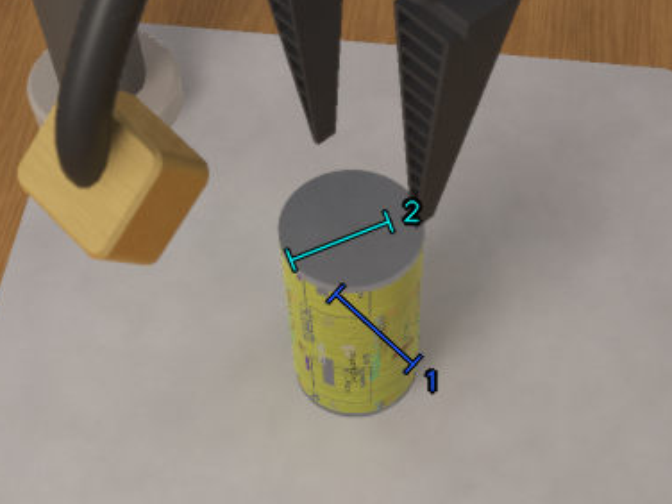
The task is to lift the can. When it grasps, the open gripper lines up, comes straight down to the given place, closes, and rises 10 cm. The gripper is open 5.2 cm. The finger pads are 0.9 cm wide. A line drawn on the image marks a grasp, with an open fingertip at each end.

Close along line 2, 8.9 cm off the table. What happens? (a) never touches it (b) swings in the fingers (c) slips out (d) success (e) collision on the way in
e
